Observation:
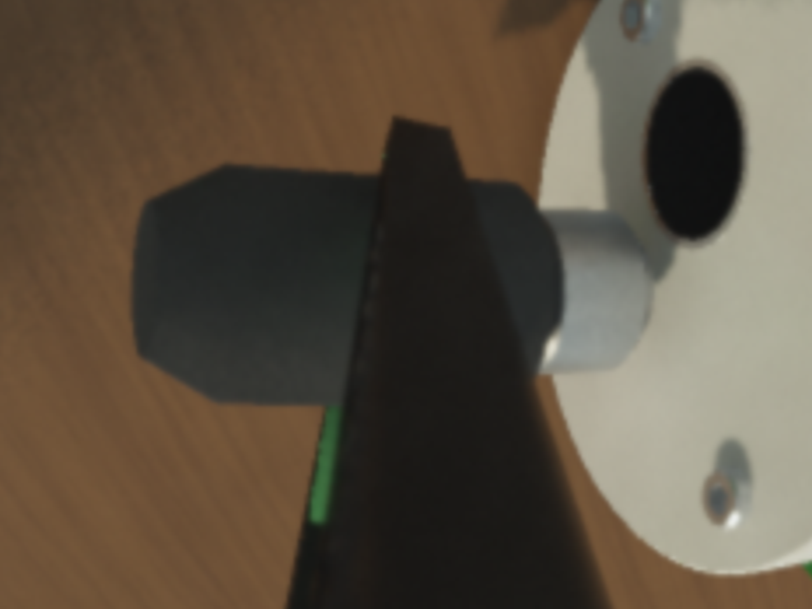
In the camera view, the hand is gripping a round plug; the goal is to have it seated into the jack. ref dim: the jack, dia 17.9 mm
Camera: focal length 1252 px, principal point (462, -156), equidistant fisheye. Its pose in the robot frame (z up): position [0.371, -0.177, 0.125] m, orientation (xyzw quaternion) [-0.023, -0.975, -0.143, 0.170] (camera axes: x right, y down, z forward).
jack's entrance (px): (692, 153)
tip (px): (623, 290)
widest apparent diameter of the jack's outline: 174 px
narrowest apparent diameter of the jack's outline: 98 px
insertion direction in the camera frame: [0.91, 0.14, 0.38]
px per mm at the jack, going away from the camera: 5.6
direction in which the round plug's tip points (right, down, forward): [0.92, 0.15, 0.37]
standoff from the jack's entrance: 3.4 mm
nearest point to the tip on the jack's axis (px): (664, 153)
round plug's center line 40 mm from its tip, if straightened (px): (246, 291)
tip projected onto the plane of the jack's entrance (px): (651, 289)
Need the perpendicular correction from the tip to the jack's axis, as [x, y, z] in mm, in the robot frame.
[-3.8, -15.6, -0.8]
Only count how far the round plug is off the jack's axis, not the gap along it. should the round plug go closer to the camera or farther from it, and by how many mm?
closer to the camera, 7.7 mm
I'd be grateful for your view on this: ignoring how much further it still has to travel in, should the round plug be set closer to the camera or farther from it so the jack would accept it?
closer
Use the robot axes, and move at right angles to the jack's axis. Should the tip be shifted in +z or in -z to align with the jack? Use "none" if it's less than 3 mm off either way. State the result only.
none
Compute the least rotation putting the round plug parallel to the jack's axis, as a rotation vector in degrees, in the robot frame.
[0, -1, 0]
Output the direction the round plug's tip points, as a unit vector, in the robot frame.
[-0.97, 0.24, 0.01]
